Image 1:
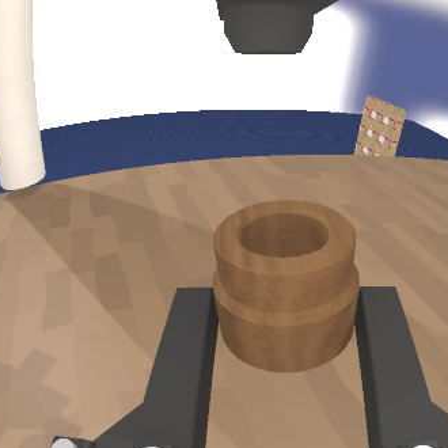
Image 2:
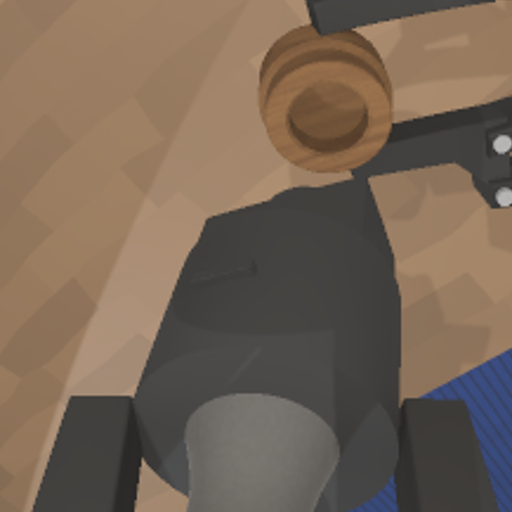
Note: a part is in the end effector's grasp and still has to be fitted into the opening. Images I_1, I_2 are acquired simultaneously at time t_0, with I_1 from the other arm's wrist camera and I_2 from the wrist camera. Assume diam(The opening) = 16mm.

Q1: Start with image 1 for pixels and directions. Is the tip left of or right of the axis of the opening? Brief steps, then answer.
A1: Tip at (268, 52), opening at (284, 230)
Gap along the axis ≈ 30.6 mm
Pushed straight in, it lands at (275, 214)
Its miss has a component of 8.6 px left
Scale that way ≈ 5.4 px/mm
Offset = 8.6 / 5.4 = 1.6 mm
Answer: Left
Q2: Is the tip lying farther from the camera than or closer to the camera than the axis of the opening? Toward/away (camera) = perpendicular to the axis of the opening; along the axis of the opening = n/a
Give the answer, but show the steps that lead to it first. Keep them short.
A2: Image 1: tip at (268, 52), opening at (284, 230)
Image 2: tip at (306, 212), opening at (329, 120)
Let g be the gap along the axis, d the offset away from image 1's camera, and s the offset to the right in image 1
s ≈ -1.6 mm
In image 1 it looks 29.6 mm out along the axis: 0.86 g + 0.51 d + 0.01 s = 29.6
In image 2 it looks -6.2 mm across the axis (right is positive): -1.0 d - 0.1 s = -6.2
Solving: g = 30.7 mm, d = 6.4 mm
Answer: Farther
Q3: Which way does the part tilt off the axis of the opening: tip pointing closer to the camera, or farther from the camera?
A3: Closer
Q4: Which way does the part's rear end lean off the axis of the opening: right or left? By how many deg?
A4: Right, 3°
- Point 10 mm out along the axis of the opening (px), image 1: (282, 179)
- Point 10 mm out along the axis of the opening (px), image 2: (332, 141)
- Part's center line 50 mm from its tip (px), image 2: (261, 445)
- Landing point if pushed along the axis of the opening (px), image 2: (300, 134)
